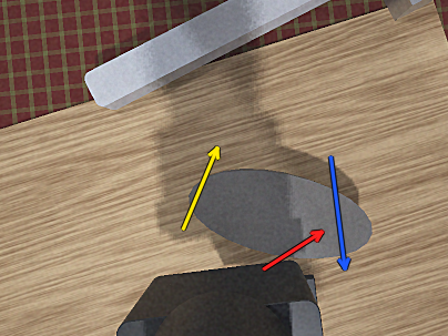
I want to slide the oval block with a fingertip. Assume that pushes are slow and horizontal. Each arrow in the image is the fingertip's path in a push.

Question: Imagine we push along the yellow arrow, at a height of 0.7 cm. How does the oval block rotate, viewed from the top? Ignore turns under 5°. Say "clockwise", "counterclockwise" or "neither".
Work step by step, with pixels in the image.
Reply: The push goes from [183, 228] to [217, 148].
In the image, it goes mostly up.
The center of mass is at [278, 211].
The push's line passes left of the center of mass.
Pushing up, left of the center of mass, turns it clockwise.
Answer: clockwise
